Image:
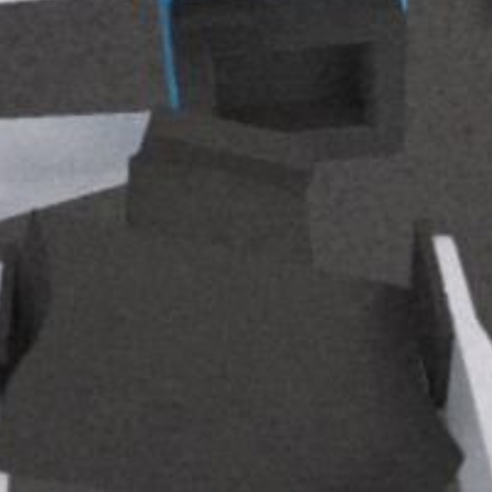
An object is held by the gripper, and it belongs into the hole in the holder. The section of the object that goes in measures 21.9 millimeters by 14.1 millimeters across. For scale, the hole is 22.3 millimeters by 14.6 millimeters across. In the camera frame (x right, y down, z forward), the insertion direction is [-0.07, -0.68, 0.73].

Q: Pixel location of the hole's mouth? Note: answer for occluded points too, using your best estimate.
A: (292, 95)

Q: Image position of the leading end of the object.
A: (217, 138)

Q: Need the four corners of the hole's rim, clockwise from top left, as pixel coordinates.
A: (211, 59), (368, 45), (368, 128), (219, 142)

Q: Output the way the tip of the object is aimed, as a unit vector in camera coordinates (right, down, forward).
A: [-0.04, -0.70, 0.71]

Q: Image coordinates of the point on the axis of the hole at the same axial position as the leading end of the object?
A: (299, 140)

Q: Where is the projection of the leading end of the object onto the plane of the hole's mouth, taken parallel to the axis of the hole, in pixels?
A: (213, 93)

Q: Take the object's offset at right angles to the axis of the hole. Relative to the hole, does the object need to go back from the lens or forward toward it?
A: Back from the lens, 2 mm.

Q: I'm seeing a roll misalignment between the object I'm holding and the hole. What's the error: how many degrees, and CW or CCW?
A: 21° CW

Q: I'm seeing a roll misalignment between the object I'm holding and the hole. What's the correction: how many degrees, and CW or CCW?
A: 21° CCW

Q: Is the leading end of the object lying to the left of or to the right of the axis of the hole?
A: left

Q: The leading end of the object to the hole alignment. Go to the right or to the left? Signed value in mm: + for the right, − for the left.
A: 11

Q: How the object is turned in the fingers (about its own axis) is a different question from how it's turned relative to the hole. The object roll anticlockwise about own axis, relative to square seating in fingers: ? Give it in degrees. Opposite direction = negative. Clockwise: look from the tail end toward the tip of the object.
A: -20

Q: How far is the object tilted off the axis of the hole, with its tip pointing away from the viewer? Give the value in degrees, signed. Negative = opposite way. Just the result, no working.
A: -1

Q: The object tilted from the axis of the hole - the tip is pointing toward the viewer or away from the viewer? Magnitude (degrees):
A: toward, 1°

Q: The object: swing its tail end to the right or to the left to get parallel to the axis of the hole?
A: right

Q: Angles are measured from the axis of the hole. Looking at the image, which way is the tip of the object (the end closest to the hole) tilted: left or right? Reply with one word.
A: right
